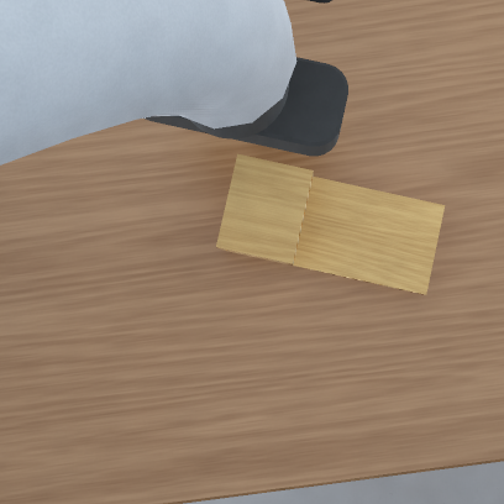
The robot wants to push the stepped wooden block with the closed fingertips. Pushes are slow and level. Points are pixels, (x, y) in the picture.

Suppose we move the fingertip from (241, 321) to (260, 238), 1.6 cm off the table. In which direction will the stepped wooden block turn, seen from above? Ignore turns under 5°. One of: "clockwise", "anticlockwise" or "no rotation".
clockwise
